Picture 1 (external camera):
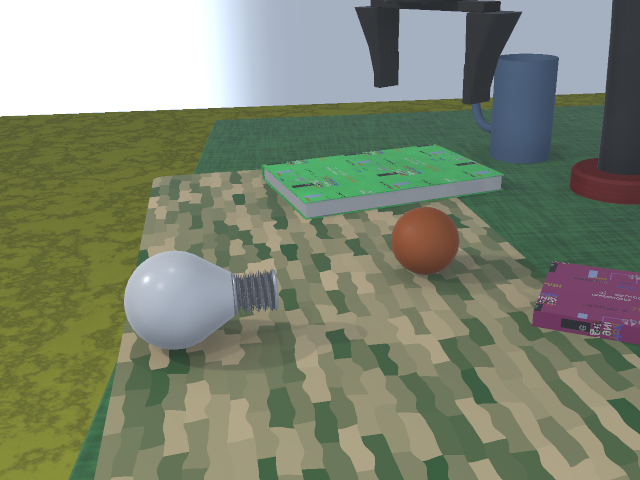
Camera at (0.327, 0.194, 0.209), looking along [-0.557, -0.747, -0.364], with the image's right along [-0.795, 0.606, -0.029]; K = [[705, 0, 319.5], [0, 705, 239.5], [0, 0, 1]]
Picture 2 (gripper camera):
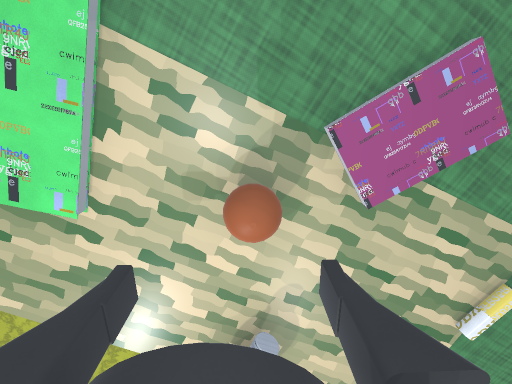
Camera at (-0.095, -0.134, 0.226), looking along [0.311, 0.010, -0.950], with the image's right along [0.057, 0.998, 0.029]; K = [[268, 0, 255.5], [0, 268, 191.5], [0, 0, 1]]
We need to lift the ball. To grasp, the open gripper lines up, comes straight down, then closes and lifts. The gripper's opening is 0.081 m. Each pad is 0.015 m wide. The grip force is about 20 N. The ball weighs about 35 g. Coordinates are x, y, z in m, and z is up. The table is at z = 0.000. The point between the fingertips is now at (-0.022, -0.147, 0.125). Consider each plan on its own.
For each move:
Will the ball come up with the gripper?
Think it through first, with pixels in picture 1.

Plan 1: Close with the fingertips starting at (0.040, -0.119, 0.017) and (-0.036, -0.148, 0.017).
Open fingertips: (386, 275) and (436, 236)
Their height above the table: 0.017 m
Way in: clear.
The fingers overlap it by 0.031 m from their tips.
Width at the pads: 0.047 m
Once gripped, the pads press on it head-on.
Weight: about 35 g
Center of mass: (424, 240), 0.003 m horizontally from the middle of where it's gripped
The pads can hold that.
Answer: Yes.

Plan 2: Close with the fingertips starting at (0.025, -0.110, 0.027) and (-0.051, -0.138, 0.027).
Open fingertips: (413, 260) and (460, 222)
Their height above the table: 0.027 m
Way in: clear.
The fingers overlap it by 0.021 m from their tips.
Width at the pads: 0.045 m
Once gripped, the pads press on it about 15° from head-on.
Weight: about 35 g
Center of mass: (424, 240), 0.011 m horizontally from the middle of where it's gripped
The pads can hold that.
Answer: Yes.

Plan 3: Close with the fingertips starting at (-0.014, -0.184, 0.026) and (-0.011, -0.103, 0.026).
Open fingertips: (382, 219) and (458, 251)
Their height above the table: 0.026 m
Way in: clear.
The fingers overlap it by 0.022 m from their tips.
Width at the pads: 0.047 m
Once gripped, the pads press on it about 10° from head-on.
Weight: about 35 g
Center of mass: (424, 240), 0.001 m horizontally from the middle of where it's gripped
The pads can hold that.
Answer: Yes.
